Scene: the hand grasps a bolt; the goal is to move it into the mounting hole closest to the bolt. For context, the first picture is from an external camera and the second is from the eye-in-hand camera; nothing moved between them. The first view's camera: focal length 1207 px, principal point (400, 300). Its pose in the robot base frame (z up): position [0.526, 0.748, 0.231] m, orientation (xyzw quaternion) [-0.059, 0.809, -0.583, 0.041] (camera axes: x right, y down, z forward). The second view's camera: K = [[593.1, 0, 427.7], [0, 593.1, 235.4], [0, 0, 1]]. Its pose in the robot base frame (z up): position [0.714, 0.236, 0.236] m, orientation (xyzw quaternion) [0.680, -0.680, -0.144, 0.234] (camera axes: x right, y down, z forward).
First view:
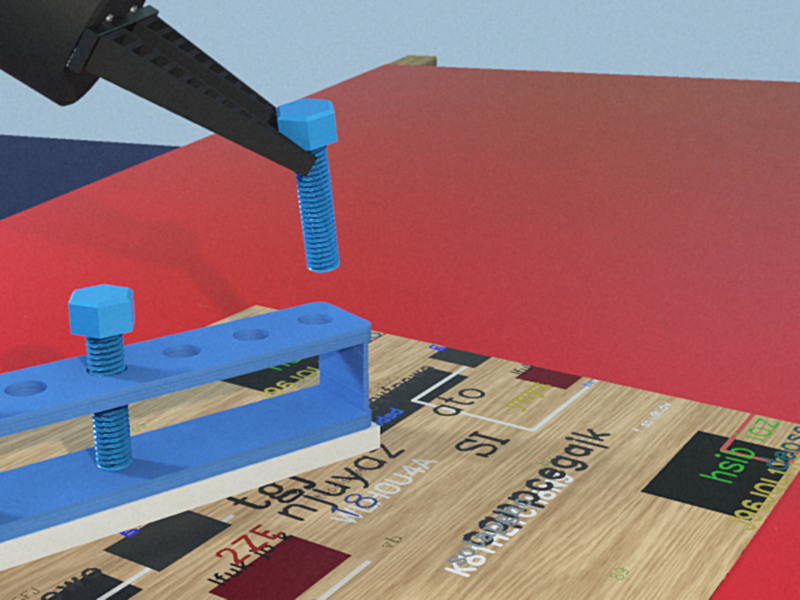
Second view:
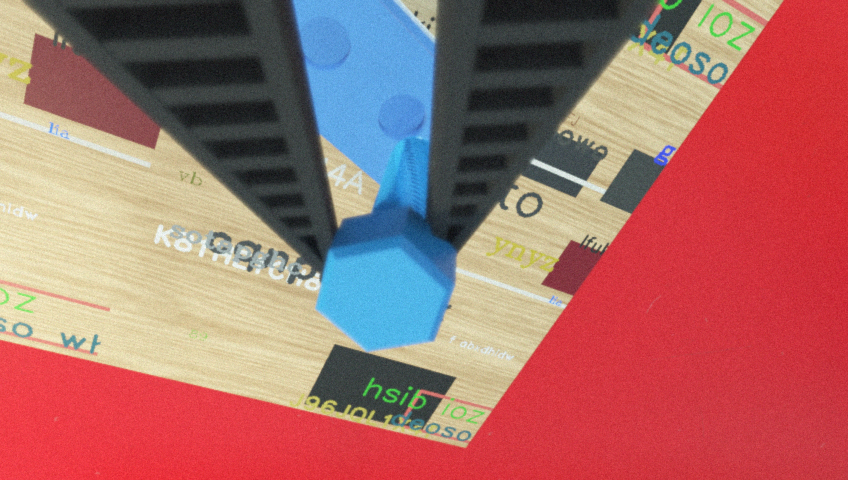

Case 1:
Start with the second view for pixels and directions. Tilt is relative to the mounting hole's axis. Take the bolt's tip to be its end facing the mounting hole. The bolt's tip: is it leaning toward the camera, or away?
away
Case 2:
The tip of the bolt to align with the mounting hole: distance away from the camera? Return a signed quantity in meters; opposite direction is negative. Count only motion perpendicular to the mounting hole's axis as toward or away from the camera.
-0.0043
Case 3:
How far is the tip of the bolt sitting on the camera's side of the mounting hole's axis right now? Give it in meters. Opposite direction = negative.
-0.0043
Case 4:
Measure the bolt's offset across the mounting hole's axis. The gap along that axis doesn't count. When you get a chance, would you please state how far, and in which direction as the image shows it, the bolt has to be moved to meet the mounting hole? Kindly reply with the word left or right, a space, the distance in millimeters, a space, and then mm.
left 0.8 mm
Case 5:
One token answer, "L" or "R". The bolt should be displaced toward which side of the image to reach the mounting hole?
L
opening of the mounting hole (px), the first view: (315, 319)
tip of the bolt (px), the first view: (323, 265)
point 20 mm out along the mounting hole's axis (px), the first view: (314, 279)
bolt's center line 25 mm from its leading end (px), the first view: (317, 217)
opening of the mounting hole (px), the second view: (402, 118)
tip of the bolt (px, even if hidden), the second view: (415, 159)
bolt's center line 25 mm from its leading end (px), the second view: (408, 192)
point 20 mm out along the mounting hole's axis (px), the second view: (408, 140)
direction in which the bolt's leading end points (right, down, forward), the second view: [0.06, -0.47, 0.88]
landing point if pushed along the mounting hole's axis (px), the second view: (407, 129)
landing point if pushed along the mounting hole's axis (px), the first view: (324, 318)
